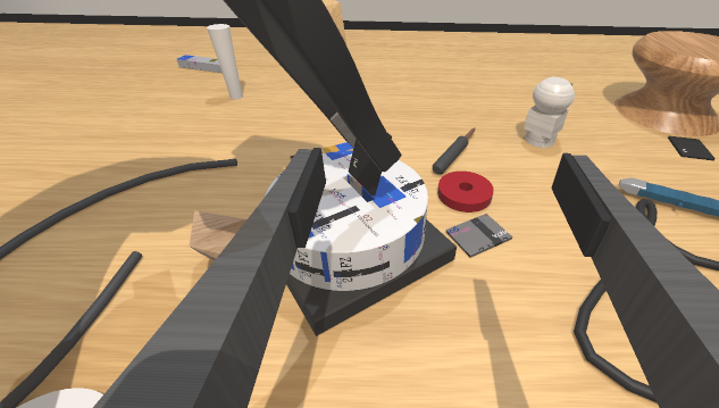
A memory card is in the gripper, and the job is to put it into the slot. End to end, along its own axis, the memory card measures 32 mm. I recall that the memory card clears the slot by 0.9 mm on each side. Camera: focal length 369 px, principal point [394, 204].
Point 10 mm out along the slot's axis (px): [356, 171]
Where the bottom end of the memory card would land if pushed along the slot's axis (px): [361, 189]
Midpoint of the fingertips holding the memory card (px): [373, 149]
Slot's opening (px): [357, 187]
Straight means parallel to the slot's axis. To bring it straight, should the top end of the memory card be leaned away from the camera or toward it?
Lean it 8 degrees toward the camera.
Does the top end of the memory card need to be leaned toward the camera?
Yes
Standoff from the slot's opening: 4 mm
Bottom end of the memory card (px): [360, 183]
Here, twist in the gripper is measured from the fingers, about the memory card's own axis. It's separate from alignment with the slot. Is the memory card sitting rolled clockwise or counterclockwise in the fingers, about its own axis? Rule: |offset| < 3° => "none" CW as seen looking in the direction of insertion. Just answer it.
none
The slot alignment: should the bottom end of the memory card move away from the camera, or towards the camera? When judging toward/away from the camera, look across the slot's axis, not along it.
Away
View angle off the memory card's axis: 63°
